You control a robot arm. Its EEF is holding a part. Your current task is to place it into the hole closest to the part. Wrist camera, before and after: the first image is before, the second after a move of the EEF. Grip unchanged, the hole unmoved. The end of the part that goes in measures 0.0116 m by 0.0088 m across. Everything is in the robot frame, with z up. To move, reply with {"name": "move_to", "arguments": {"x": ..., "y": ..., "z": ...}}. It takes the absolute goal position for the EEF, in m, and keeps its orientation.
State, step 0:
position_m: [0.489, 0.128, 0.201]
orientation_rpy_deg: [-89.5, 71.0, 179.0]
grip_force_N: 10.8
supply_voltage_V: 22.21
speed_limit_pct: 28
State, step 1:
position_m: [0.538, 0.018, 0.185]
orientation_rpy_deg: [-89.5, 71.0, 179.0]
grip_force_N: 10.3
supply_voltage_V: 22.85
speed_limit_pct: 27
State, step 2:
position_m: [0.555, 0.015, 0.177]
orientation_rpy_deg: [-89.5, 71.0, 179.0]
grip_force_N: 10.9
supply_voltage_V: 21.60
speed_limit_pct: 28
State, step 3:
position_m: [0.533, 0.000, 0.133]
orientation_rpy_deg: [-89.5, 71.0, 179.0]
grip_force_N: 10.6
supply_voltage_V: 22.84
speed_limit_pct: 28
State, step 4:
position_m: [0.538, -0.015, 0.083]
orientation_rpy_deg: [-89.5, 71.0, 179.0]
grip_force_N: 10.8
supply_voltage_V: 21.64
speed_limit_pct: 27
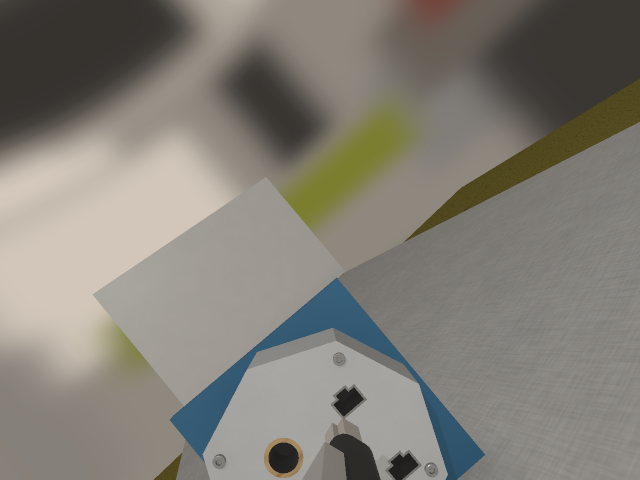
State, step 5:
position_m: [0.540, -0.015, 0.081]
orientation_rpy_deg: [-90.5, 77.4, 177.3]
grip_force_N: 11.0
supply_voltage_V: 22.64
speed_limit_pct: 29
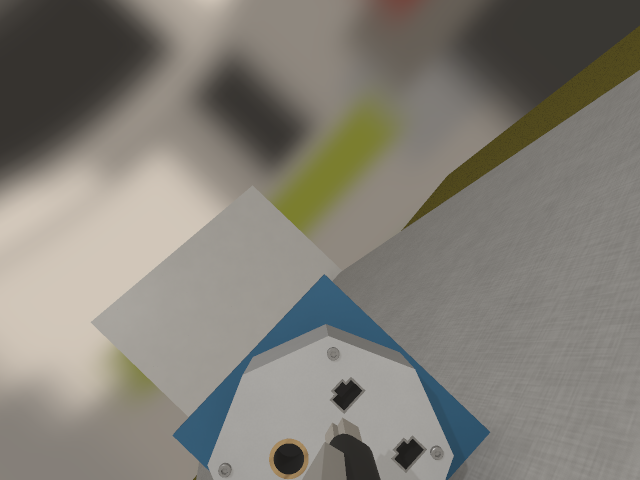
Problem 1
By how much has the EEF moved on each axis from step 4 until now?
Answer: [0.002, 0.000, -0.002]

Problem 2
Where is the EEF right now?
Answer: [0.540, -0.015, 0.081]

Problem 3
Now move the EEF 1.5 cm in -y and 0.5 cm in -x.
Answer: {"name": "move_to", "arguments": {"x": 0.535, "y": -0.030, "z": 0.081}}
